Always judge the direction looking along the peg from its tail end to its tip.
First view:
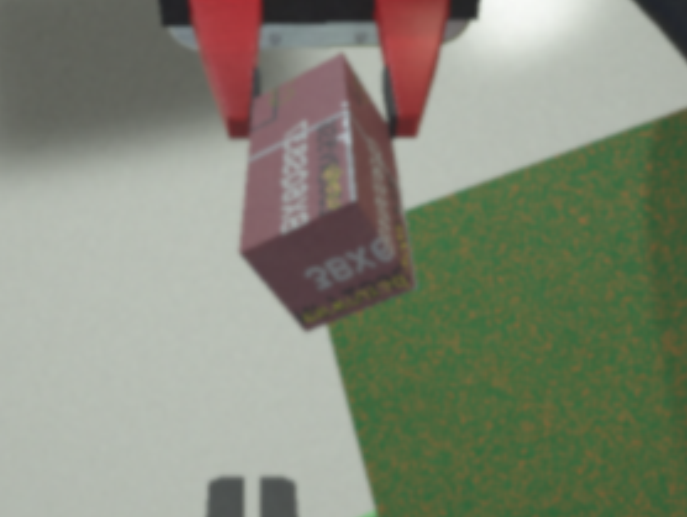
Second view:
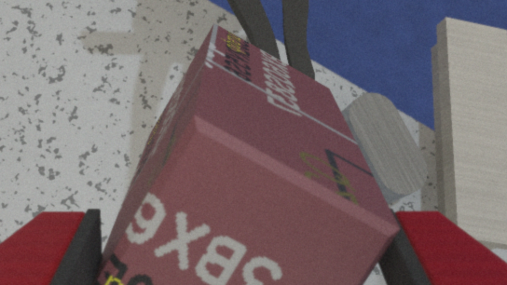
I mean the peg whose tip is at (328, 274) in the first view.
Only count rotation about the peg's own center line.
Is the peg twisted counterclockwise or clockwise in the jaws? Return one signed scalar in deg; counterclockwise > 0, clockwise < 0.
-30.2

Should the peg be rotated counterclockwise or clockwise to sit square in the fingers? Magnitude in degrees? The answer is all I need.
Counterclockwise, 30.2°
